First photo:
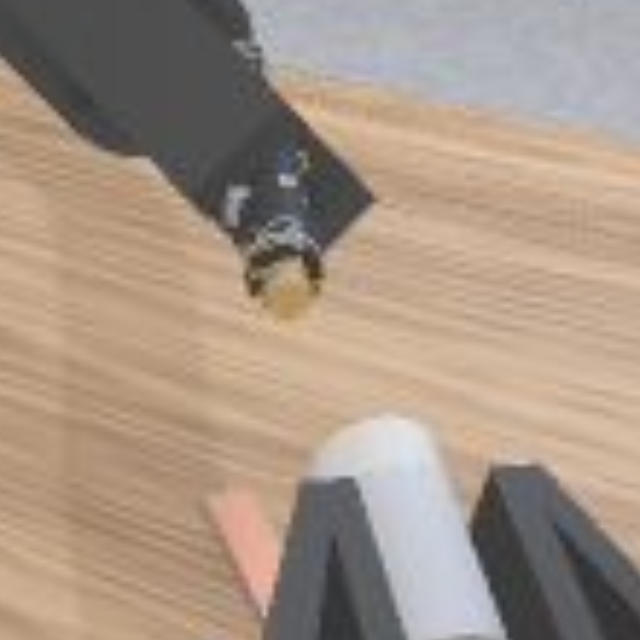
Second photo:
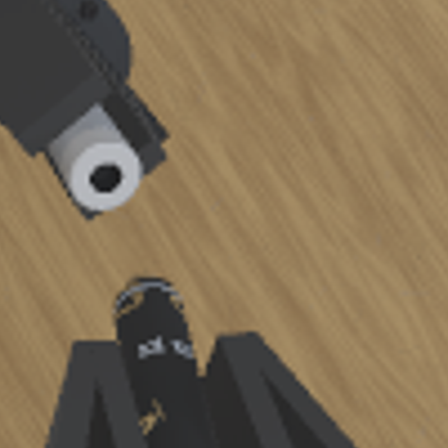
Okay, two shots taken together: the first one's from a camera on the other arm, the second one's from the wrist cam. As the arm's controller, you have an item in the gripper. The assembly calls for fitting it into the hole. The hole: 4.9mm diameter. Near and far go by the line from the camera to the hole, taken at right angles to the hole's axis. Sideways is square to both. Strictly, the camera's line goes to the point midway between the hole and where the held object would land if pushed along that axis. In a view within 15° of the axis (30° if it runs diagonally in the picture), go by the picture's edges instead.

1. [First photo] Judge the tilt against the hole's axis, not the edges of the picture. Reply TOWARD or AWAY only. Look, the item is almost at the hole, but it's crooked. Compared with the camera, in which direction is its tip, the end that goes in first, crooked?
TOWARD
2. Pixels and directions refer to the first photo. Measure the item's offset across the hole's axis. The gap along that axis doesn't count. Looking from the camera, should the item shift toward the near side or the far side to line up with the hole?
Near side
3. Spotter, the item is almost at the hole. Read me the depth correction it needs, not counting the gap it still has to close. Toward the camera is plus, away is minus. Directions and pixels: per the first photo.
+2.5 mm
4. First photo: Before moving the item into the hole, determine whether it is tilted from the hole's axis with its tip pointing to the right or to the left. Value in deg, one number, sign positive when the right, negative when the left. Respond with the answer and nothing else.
-4
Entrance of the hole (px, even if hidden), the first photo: x=371, y=460
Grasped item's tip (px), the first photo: x=289, y=302
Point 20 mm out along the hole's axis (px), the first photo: x=323, y=316
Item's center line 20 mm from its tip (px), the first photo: x=273, y=212
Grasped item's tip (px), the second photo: x=143, y=286
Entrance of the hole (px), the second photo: x=106, y=178
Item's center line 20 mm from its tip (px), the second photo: x=160, y=373
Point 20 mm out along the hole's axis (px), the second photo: x=143, y=238
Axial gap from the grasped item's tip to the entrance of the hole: 26.4 mm
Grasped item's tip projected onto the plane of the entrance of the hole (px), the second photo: x=94, y=200
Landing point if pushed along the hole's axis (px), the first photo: x=346, y=488
